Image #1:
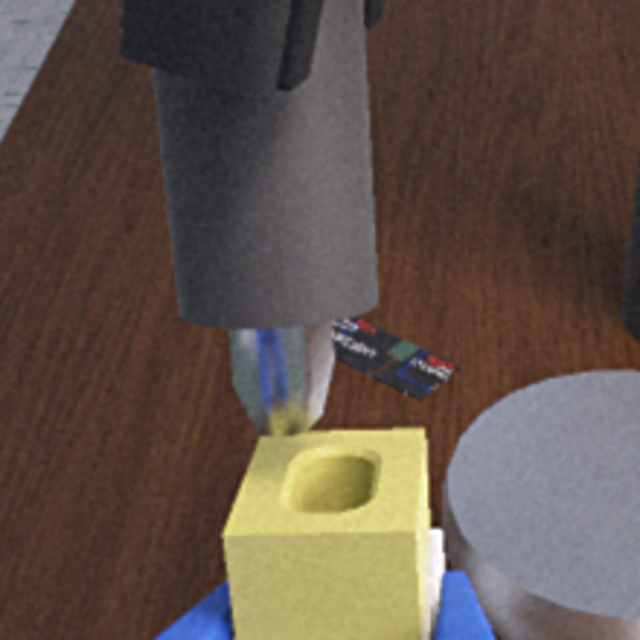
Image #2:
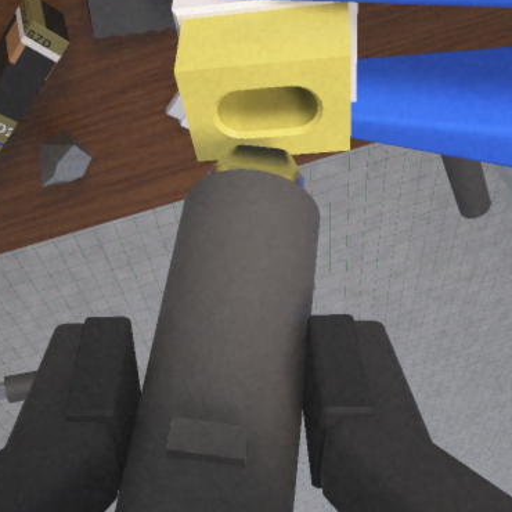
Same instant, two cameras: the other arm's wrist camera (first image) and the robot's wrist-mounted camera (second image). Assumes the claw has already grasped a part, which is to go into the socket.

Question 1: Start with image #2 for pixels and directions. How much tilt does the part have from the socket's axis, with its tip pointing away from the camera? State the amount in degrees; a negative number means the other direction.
-1
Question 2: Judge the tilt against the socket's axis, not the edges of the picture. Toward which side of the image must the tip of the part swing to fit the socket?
Left
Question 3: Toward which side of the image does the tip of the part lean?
Right
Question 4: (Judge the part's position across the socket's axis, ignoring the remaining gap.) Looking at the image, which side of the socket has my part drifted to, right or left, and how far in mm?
Left, 1 mm
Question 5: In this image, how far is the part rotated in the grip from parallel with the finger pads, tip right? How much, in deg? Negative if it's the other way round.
8
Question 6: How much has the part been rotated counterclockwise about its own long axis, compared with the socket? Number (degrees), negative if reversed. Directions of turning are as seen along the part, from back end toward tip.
-9
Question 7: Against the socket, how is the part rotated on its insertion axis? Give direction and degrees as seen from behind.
Clockwise 9°
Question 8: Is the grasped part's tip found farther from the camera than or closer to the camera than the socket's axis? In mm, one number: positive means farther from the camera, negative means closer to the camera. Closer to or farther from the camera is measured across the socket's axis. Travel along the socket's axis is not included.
4
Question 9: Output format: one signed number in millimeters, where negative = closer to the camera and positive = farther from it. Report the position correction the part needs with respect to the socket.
-4
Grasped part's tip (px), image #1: (289, 422)
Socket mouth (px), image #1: (332, 477)
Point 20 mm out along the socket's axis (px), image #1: (317, 291)
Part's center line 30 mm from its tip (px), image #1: (264, 119)
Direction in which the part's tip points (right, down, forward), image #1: [0.03, 0.91, 0.41]
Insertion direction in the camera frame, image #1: [0.03, 0.87, 0.48]
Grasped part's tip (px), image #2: (260, 158)
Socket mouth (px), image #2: (267, 113)
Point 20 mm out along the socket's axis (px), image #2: (262, 205)
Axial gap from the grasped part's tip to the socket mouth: 6 mm
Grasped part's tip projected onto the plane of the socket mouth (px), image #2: (261, 133)
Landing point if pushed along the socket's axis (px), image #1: (294, 473)
